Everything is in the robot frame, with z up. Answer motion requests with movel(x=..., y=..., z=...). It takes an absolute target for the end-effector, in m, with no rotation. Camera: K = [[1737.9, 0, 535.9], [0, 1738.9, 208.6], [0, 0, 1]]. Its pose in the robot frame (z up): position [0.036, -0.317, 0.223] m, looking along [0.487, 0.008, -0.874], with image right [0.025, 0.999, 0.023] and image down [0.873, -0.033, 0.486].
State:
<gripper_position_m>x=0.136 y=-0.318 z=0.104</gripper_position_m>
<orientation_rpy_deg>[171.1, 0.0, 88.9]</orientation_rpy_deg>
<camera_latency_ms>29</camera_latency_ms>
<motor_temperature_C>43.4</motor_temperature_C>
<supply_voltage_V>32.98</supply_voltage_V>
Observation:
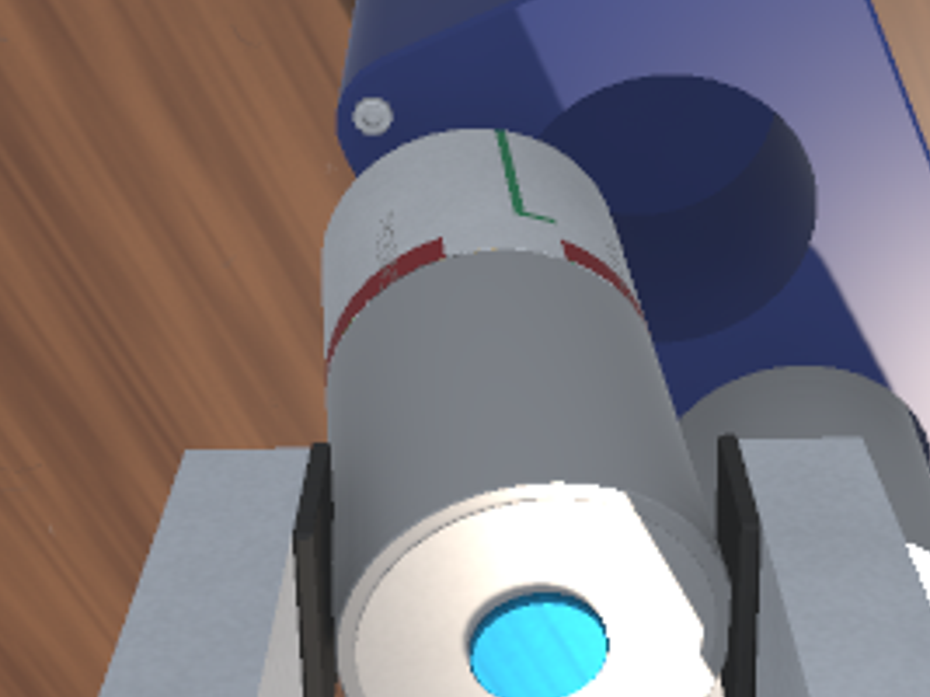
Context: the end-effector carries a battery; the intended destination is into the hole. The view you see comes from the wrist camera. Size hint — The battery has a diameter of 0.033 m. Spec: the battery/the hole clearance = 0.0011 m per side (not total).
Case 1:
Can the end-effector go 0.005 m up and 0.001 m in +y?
movel(x=0.136, y=-0.317, z=0.109)
